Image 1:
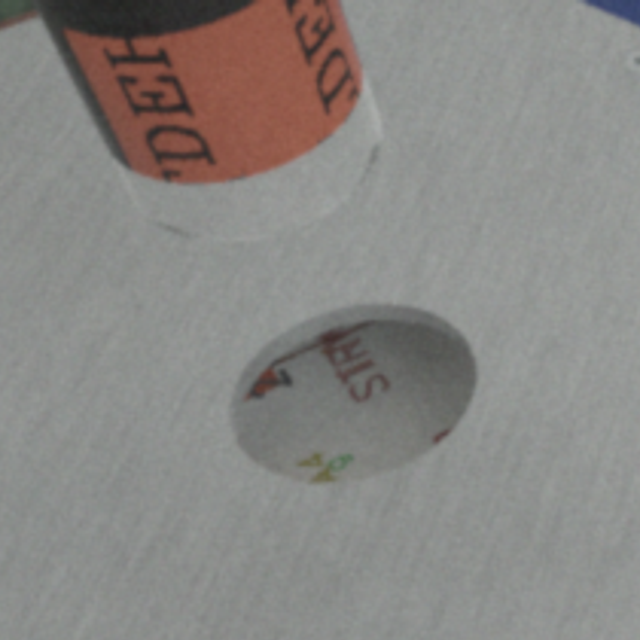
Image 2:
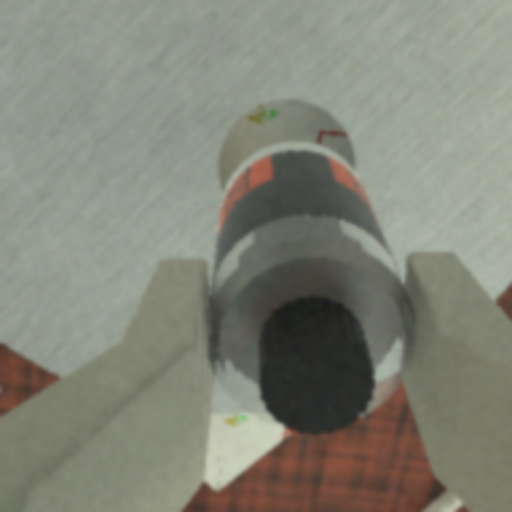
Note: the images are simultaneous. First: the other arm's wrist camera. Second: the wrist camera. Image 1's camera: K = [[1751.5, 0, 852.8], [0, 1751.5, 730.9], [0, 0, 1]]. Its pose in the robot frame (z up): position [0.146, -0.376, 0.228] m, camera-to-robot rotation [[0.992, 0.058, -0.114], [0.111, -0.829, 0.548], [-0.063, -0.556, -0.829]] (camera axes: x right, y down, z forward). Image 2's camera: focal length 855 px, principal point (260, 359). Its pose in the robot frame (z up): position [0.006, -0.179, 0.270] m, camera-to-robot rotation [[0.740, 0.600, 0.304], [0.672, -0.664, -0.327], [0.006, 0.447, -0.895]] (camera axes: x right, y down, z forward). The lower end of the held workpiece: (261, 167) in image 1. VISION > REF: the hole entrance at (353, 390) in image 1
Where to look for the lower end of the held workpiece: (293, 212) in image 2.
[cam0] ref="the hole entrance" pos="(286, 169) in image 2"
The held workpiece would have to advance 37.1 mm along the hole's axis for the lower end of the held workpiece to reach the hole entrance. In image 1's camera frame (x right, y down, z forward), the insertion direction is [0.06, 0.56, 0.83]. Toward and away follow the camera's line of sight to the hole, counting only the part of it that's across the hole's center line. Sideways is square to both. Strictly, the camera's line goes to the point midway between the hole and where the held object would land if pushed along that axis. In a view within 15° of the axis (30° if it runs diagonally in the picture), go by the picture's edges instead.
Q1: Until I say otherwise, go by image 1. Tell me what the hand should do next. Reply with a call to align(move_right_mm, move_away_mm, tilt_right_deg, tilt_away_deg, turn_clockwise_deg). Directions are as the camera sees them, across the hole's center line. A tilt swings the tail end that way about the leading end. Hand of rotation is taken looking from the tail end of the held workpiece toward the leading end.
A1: align(-0.1, -0.3, 0, 0, 0)
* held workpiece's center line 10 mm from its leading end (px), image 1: (231, 95)
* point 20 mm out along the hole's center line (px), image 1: (306, 278)
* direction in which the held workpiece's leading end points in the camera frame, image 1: [0.07, 0.56, 0.83]
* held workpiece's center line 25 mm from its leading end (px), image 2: (299, 251)
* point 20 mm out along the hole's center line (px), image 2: (289, 191)
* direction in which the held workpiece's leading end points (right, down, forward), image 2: [0.00, -0.45, 0.90]
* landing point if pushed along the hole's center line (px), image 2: (287, 168)
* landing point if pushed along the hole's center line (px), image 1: (353, 388)
